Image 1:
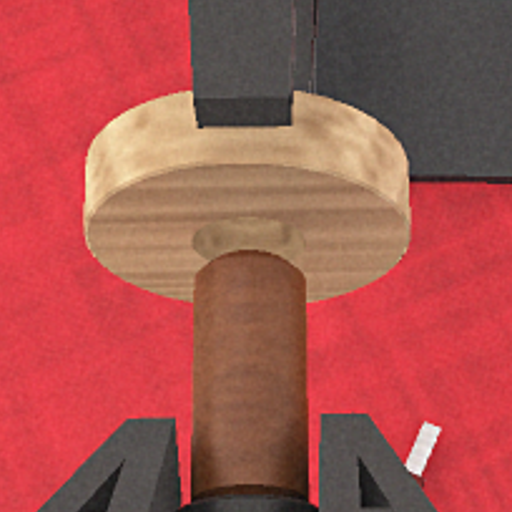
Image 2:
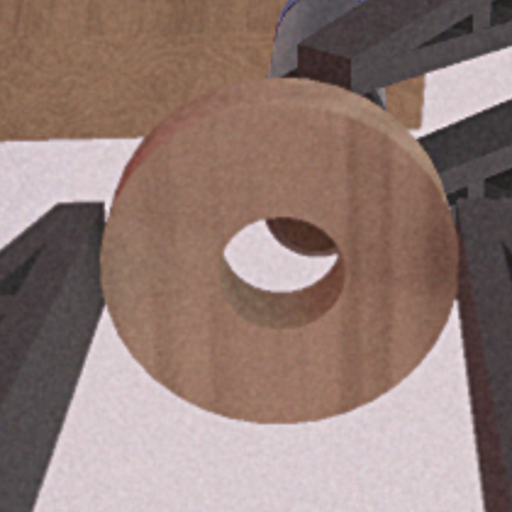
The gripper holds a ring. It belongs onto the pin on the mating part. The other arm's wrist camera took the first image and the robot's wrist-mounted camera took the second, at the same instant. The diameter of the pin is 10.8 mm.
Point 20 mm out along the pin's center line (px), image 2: x=308, y=311
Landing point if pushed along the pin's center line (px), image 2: x=284, y=218
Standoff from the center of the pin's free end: 5 mm
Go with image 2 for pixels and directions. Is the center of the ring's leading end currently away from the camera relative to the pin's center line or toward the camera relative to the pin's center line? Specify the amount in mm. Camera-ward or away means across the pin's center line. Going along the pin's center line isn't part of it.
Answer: Away, 1 mm
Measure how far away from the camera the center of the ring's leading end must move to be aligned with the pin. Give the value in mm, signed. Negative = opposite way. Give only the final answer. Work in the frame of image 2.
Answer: -1
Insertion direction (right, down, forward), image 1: [0.03, 0.94, -0.34]
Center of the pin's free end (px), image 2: x=316, y=215
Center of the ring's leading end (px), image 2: x=281, y=238
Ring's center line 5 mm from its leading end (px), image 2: x=282, y=262
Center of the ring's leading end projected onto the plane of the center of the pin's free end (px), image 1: x=249, y=286
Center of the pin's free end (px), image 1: x=250, y=270
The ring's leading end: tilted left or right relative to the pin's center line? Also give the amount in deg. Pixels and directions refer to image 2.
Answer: Left, 4 deg
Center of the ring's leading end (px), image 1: x=249, y=243
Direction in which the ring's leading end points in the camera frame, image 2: [-0.09, -0.45, 0.89]
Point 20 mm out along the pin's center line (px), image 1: x=250, y=95
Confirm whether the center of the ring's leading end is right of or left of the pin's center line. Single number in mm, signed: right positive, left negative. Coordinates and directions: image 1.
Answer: 0
